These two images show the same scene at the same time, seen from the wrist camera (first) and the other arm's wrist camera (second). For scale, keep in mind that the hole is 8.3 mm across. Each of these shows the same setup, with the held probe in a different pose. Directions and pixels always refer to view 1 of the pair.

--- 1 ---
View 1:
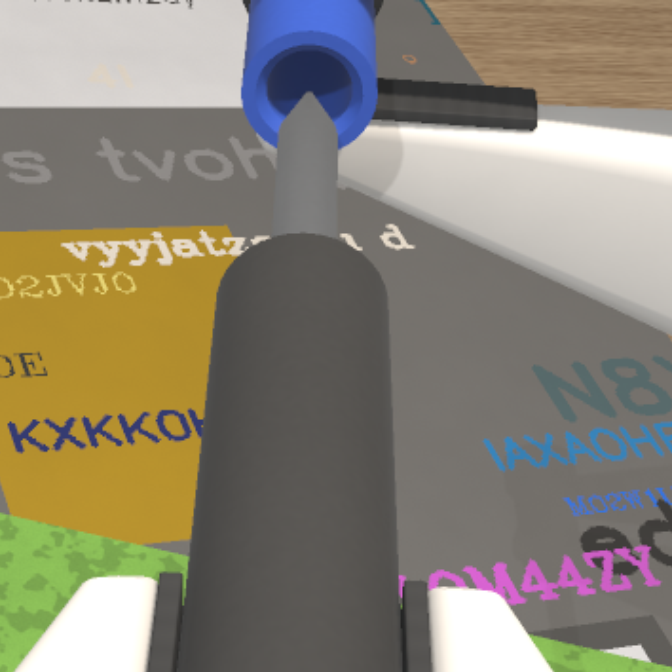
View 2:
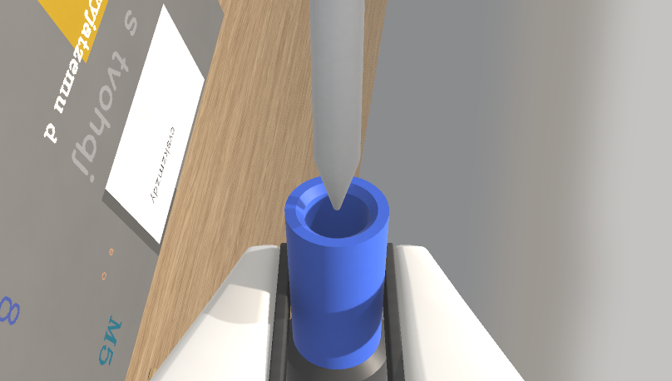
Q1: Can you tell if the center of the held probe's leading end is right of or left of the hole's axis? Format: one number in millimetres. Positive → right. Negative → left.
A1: 0.0
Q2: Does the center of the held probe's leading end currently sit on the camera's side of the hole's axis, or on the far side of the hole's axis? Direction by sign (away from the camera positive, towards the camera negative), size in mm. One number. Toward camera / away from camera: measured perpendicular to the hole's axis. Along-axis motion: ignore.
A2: 0.0

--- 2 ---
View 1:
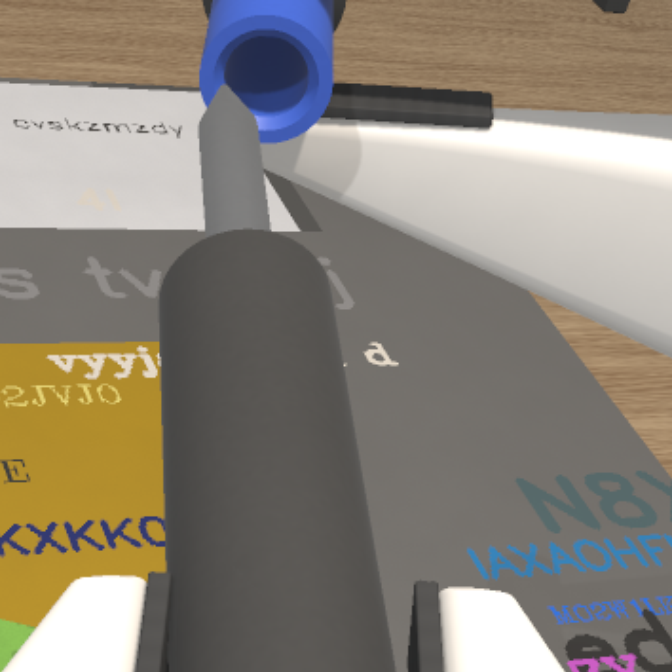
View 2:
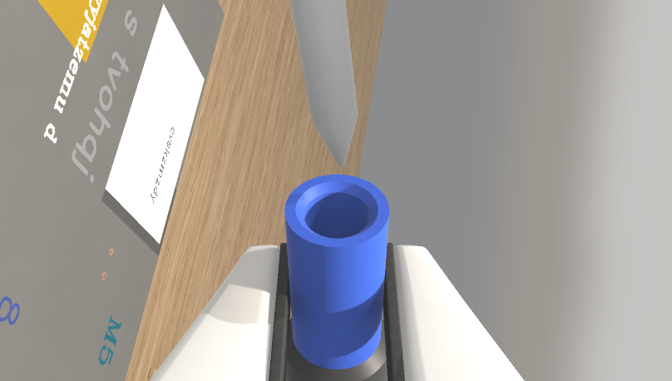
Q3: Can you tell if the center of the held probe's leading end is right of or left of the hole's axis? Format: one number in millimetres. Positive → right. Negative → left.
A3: -3.9
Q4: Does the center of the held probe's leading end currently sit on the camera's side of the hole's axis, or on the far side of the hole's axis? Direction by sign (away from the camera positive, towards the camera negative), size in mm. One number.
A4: -0.2

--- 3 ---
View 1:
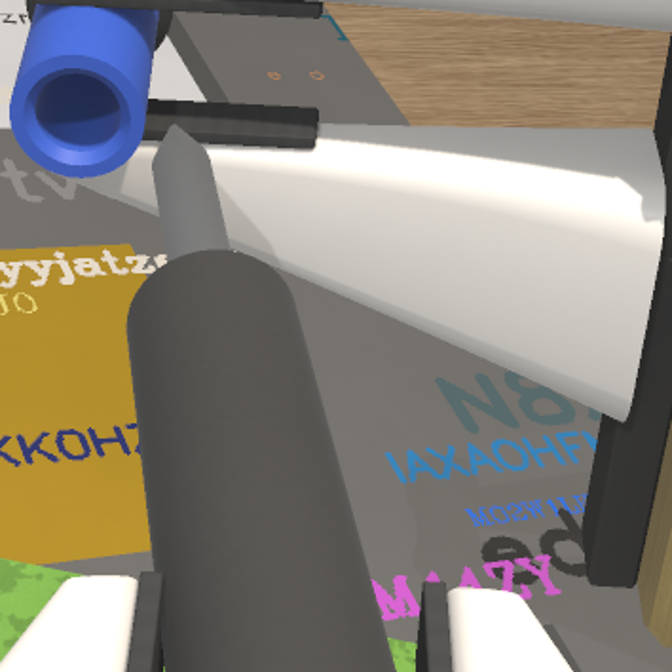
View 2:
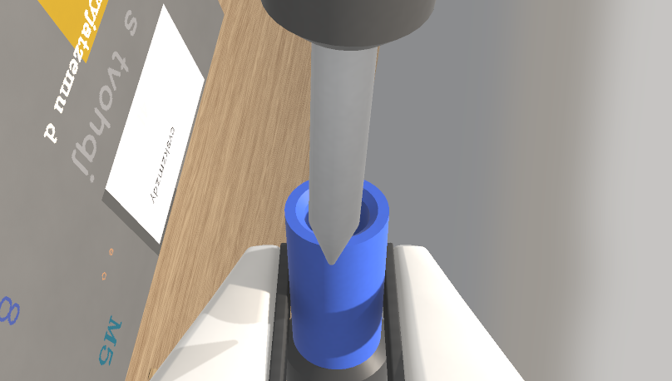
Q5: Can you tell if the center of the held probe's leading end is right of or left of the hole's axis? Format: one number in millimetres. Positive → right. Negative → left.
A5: 9.3

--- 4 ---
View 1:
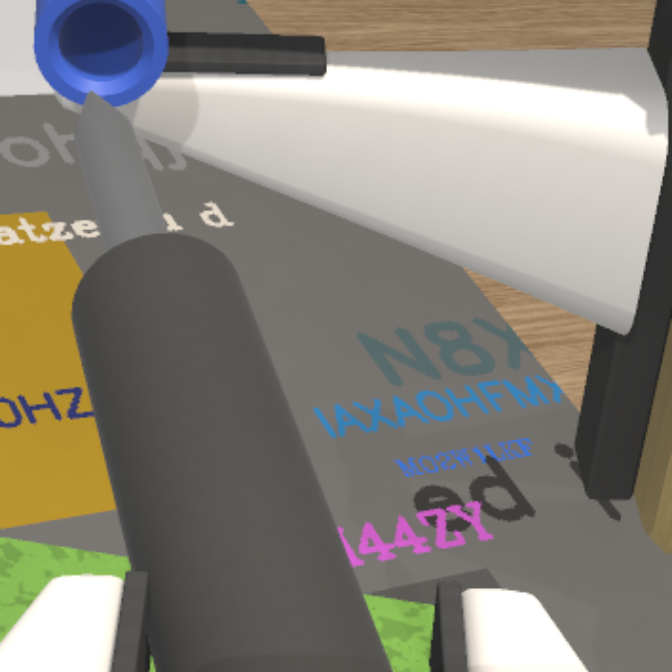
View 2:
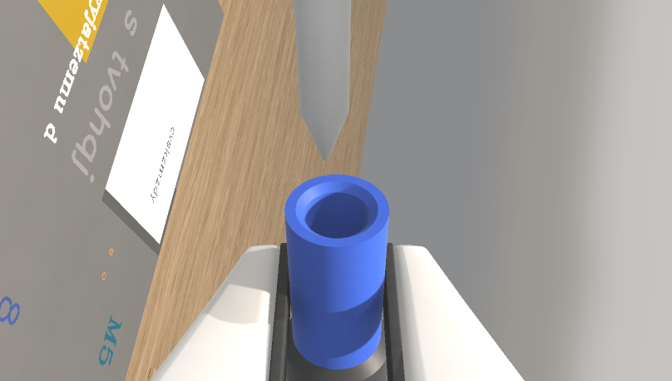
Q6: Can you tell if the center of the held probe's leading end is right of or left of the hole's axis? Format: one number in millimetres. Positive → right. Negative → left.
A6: -0.9
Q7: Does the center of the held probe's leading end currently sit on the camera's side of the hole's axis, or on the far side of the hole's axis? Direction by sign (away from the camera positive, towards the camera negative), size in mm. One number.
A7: 1.4
